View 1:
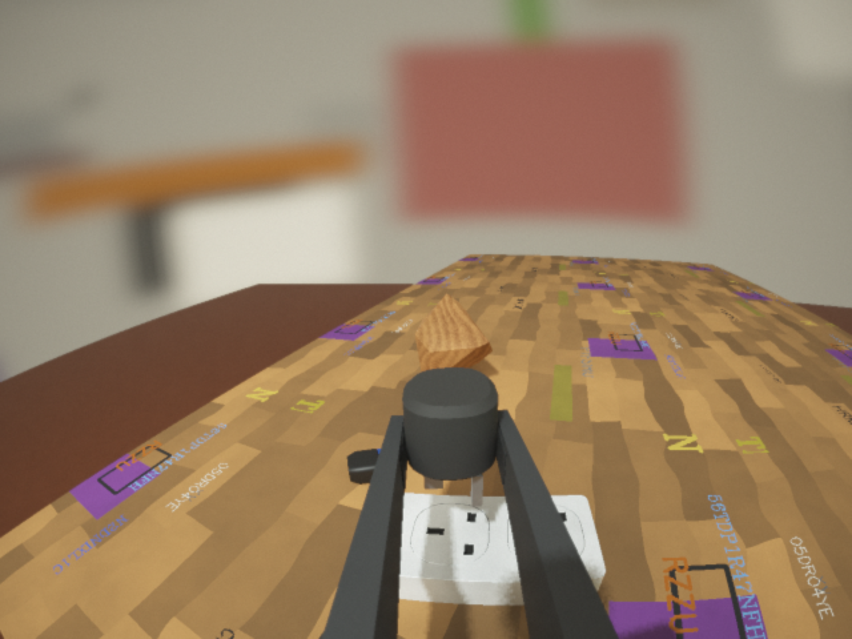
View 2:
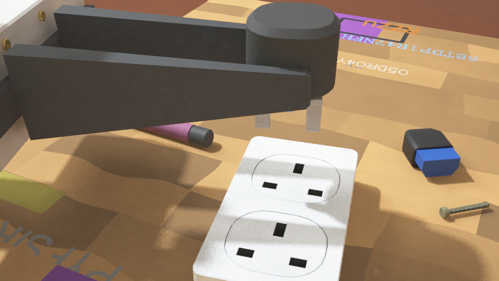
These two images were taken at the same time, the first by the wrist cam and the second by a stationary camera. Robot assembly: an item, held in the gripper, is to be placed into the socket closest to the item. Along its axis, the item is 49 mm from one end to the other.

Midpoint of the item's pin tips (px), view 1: x=451, y=486
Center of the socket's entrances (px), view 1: x=450, y=532
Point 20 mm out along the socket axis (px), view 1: x=449, y=503
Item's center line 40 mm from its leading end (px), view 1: x=450, y=405
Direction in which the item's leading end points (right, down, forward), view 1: [0.04, 0.96, 0.29]
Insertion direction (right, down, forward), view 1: [0.05, 0.96, 0.28]
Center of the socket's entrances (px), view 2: x=295, y=177
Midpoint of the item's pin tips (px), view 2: x=288, y=116
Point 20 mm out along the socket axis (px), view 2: x=298, y=143
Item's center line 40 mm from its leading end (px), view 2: x=292, y=34
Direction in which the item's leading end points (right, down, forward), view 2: [0.00, 0.83, 0.56]
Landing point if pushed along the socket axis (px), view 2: x=285, y=177
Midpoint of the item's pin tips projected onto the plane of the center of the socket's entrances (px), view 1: x=452, y=539
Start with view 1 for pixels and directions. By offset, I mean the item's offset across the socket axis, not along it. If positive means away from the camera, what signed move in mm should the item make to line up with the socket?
+4.9 mm
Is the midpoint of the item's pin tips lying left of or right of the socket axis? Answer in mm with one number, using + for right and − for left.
0.9
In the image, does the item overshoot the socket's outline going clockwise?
No.
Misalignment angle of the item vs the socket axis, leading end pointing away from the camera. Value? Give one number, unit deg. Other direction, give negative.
0.0
